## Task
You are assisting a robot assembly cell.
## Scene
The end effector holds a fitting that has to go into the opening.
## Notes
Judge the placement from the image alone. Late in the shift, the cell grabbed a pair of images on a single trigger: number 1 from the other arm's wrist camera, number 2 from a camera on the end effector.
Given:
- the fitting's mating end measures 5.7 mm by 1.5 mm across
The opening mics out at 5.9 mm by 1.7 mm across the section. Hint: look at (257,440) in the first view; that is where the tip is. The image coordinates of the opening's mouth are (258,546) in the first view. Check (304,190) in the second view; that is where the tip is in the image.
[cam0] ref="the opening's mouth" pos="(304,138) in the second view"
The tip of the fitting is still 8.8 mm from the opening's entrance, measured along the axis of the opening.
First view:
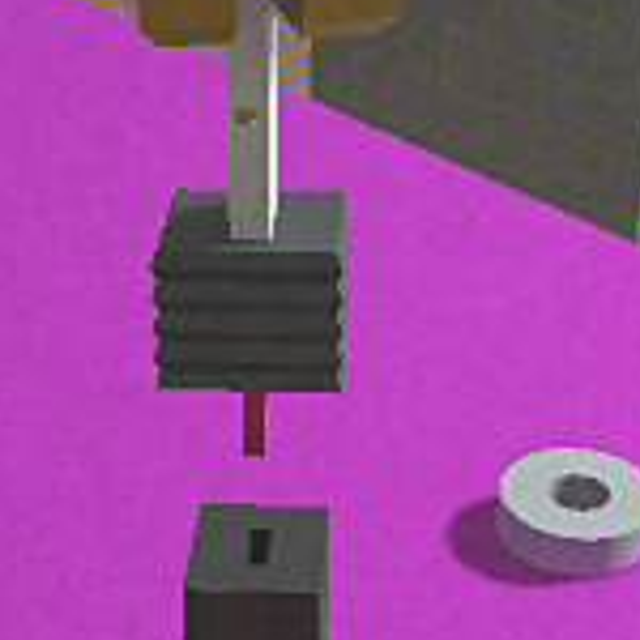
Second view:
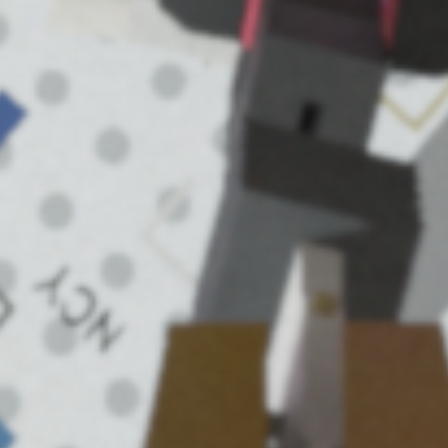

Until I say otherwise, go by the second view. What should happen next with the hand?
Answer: It's lined up and straight, so guide it straight in.
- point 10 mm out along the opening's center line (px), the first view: (256,425)
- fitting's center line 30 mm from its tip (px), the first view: (251,31)
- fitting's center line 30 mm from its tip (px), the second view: (305,412)
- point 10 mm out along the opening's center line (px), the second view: (304,197)
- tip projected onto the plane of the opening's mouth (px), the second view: (304,138)
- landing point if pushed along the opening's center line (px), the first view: (258,546)
